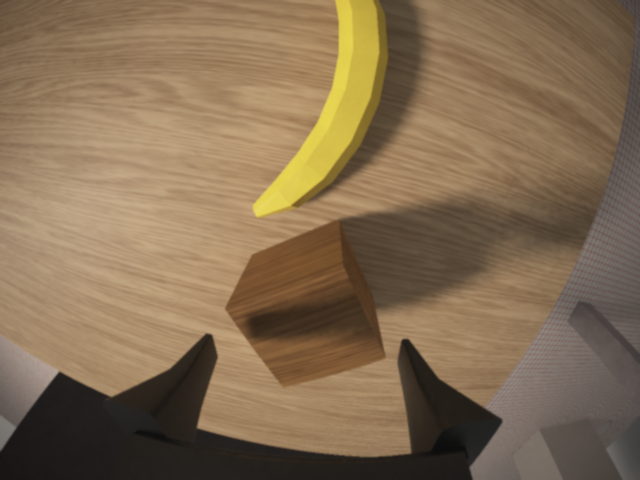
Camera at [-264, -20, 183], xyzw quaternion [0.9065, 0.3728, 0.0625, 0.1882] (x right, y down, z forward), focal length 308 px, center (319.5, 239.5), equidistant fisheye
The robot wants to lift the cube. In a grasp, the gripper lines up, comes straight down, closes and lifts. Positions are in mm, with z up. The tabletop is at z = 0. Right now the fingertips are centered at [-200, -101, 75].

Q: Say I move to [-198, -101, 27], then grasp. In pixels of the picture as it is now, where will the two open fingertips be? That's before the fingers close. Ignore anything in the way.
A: [240, 296] and [386, 298]

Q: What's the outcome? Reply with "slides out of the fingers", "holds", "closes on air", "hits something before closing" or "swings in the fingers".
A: holds

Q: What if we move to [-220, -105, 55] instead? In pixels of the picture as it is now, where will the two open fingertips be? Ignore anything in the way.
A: [193, 302] and [361, 308]

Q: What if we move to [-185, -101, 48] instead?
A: [249, 329] and [406, 331]
